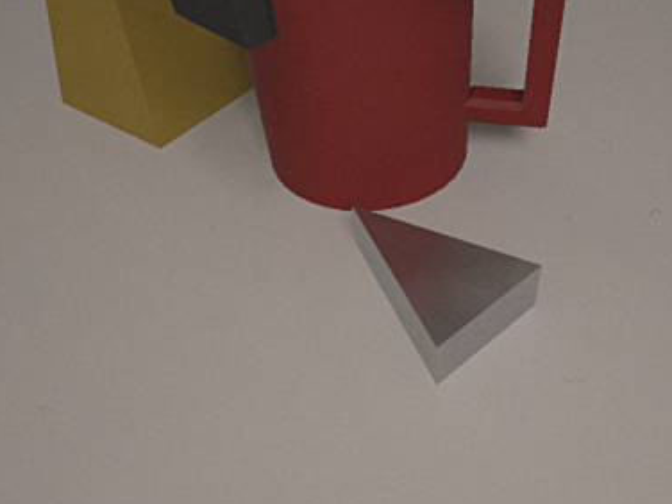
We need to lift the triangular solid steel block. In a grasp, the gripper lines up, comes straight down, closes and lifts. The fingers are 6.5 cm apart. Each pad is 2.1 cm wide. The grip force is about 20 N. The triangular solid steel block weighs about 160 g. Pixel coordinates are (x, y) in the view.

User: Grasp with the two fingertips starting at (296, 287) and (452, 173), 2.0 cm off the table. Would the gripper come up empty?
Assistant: Yes
